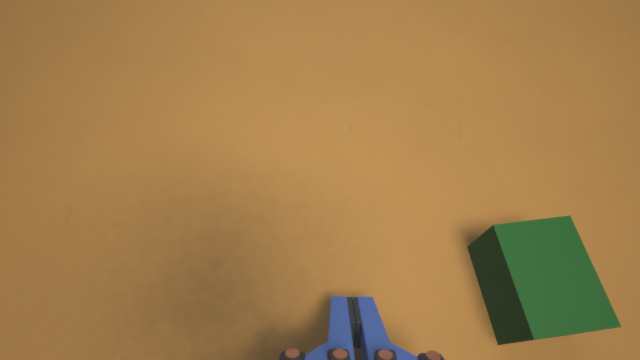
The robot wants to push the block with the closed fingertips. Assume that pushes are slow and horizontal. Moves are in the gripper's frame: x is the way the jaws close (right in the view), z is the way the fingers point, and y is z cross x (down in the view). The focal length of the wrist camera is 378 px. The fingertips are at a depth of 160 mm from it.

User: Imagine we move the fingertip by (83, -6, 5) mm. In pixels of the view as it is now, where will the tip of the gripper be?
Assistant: (543, 293)

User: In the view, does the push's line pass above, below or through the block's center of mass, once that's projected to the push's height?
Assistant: Below it

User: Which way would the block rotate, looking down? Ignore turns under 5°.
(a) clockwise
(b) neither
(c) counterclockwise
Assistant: c

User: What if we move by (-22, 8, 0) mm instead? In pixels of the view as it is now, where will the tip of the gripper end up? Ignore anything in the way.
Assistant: (300, 324)

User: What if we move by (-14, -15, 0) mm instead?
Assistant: (319, 275)

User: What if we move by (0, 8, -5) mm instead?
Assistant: (351, 333)
